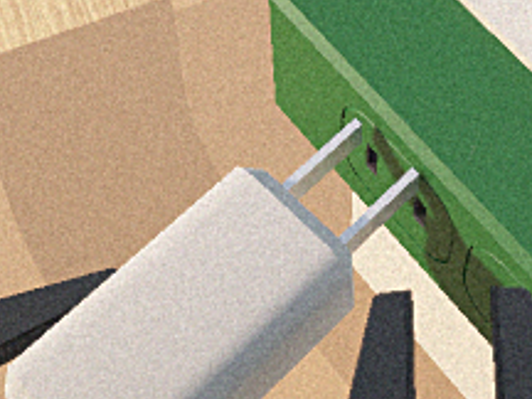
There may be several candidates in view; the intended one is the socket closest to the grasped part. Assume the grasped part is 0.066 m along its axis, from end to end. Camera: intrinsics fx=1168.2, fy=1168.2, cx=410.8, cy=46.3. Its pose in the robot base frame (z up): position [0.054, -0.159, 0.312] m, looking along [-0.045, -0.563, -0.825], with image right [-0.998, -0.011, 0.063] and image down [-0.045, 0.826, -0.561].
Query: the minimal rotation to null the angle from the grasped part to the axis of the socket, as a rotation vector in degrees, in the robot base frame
[3, -3, -6]

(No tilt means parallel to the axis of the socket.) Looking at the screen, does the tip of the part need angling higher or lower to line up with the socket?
Lower

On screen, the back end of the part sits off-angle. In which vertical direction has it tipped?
Down

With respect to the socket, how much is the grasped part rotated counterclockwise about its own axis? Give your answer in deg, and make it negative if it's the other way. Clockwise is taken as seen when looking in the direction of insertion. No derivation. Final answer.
0

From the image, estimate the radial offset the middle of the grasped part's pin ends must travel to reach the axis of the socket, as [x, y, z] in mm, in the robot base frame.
[-0.9, 1.0, -10.6]

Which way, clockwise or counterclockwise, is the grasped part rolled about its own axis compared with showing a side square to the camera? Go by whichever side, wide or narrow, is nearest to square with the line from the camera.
Counterclockwise

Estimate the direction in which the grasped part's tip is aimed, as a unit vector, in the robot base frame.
[-0.68, -0.73, 0.07]

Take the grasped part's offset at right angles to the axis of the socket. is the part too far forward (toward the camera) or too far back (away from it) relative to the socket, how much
too far forward, 9 mm

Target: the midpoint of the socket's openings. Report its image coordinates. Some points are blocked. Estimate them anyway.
(395,185)

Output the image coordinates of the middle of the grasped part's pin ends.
(388,153)

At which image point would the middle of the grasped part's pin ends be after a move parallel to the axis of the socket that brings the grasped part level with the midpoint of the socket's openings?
(393,149)

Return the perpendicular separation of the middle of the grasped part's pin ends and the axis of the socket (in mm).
11 mm
